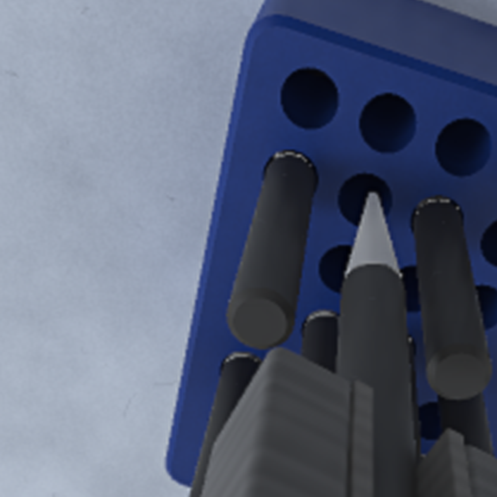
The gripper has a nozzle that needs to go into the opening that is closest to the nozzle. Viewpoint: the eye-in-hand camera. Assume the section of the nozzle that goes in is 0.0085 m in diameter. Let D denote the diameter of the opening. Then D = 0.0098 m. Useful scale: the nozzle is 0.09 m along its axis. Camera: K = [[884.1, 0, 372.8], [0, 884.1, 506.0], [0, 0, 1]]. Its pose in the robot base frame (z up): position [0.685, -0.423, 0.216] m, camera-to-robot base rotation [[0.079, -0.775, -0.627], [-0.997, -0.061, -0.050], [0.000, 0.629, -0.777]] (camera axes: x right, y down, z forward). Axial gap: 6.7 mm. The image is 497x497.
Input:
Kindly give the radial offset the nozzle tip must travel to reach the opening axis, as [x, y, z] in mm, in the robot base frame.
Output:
[-3.1, 1.2, 0.0]

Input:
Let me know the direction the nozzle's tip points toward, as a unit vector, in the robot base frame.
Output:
[0.00, 0.00, -1.00]

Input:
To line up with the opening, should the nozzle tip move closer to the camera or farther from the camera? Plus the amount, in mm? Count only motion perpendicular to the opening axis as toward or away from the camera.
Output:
Farther, 3.0 mm

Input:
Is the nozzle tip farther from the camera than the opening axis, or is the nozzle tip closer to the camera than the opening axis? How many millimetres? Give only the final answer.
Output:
Closer, 3.0 mm

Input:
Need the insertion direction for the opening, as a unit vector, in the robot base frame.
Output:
[0.00, 0.00, -1.00]

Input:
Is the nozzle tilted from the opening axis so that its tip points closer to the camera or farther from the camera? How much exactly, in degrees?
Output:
0°

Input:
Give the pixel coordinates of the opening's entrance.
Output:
(365, 200)

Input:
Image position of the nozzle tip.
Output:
(373, 197)

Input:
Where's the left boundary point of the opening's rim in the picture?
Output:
(337, 200)

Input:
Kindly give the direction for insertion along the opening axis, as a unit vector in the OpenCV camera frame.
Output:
[0.00, -0.63, 0.78]

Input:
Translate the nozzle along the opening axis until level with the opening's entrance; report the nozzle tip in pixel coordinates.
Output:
(373, 183)

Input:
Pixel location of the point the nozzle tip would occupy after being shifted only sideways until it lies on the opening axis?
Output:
(364, 214)
